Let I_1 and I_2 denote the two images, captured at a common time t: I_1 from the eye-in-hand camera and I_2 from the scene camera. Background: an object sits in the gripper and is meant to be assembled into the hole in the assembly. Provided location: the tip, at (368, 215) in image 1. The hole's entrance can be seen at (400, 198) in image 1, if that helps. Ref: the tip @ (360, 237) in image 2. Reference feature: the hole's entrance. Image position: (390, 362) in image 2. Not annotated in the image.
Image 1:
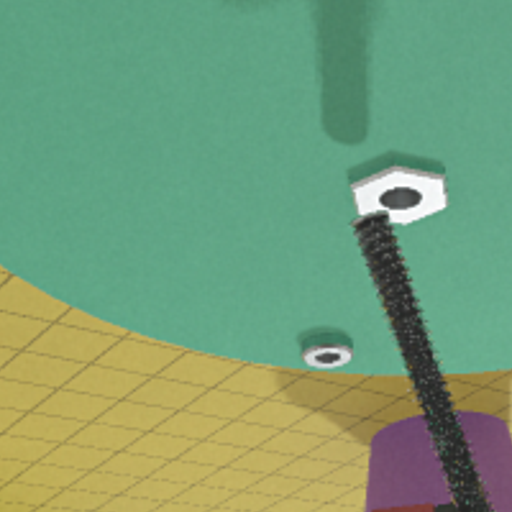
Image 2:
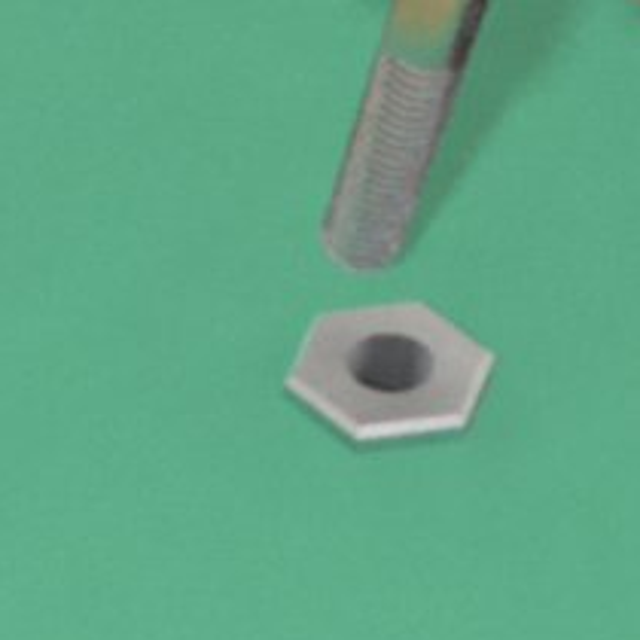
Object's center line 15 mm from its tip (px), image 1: (423, 369)
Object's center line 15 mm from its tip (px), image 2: (407, 98)
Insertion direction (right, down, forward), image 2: [0.05, 0.66, 0.75]
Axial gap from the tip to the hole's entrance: 4 mm
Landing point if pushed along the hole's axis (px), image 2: (355, 297)
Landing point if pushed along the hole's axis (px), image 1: (364, 179)
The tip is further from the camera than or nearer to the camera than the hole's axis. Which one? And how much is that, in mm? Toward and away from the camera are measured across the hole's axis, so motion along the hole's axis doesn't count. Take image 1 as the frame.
4 mm nearer
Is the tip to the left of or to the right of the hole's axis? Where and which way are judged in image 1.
Left
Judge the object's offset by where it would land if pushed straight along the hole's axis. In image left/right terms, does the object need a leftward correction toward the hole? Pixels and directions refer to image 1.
No
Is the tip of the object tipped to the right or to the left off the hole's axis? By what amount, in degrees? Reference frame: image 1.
13° left
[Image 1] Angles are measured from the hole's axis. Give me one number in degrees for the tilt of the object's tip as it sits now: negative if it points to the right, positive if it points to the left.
+13°
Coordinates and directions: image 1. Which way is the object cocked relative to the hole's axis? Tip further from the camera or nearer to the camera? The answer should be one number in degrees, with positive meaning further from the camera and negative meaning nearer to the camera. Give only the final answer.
-21
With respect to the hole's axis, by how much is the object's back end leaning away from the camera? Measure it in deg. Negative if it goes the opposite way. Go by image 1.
21
